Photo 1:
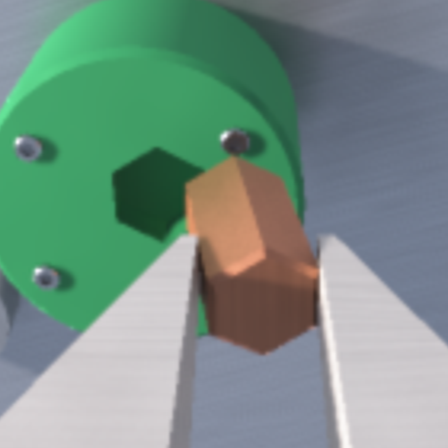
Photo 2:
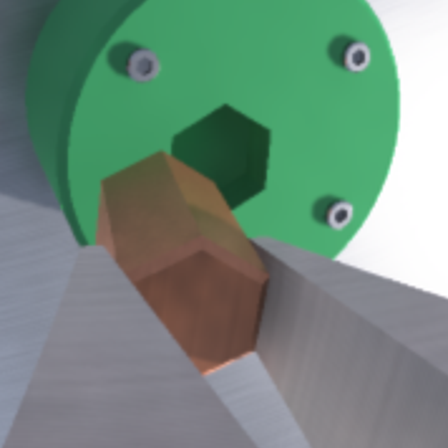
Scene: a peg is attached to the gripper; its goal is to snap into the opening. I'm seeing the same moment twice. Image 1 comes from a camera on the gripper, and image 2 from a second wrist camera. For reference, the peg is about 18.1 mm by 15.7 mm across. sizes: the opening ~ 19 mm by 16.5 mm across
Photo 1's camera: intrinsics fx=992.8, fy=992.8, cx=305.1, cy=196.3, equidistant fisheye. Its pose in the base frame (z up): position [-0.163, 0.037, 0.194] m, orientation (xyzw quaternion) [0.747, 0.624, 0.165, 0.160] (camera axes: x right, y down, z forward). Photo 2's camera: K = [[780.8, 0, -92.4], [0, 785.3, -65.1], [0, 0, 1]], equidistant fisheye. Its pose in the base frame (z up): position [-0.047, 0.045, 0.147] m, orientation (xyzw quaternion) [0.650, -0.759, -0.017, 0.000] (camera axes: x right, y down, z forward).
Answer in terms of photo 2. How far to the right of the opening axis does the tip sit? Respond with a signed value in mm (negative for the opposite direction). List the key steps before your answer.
Tip at (153, 209), opening at (220, 163)
Gap along the axis ≈ 9.3 mm
Pushed straight in, it lands at (136, 187)
Its miss has a component of 82.5 px to the left
Scale that way ≈ 6.21 px/mm
Offset = 82.5 / 6.21 = 13.3 mm
Answer: -13.3
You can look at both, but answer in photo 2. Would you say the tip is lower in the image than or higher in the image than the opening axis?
Lower
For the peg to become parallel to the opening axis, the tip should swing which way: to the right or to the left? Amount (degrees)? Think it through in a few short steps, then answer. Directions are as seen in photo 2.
Tip at (153, 209)
30 mm back along its center line: (188, 310)
If it were straight, that would be at (229, 309)
The difference has a component of 41.2 px to the left
At about 8.97 px/mm, that's 41.2 / 8.97 = 4.6 mm
Its rear end leans asin(4.6 / 30) = 9° that way, so its tip points to the right
Answer: 9° left
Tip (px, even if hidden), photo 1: (233, 202)
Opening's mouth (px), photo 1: (160, 196)
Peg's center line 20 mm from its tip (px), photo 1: (251, 263)
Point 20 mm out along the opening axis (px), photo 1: (149, 252)
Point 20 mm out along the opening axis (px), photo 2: (273, 209)
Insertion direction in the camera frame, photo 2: [0.02, -0.03, 1.00]
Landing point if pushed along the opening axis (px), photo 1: (234, 178)
